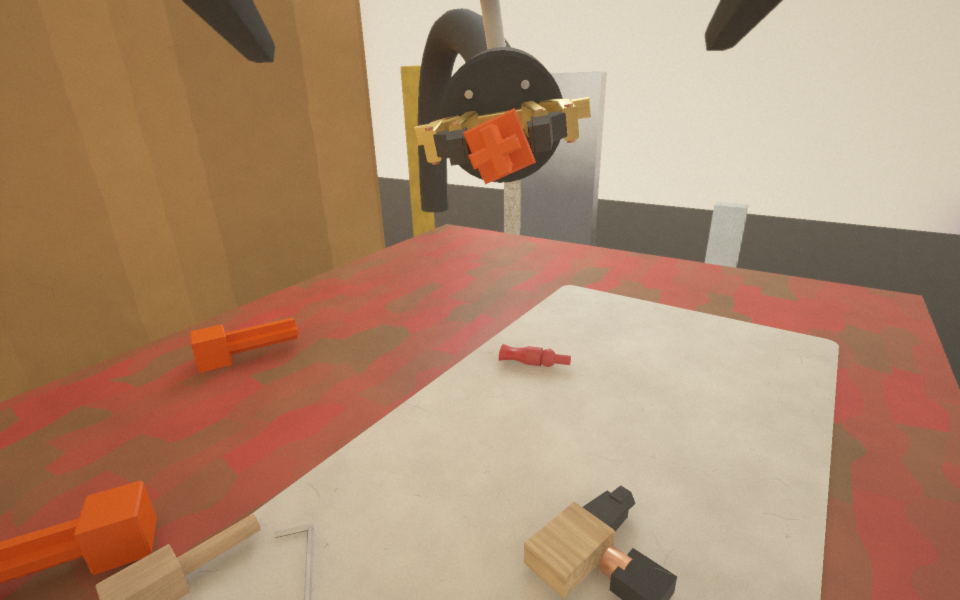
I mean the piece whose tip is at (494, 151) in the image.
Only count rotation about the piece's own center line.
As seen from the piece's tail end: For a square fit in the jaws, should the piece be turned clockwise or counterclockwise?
Counterclockwise
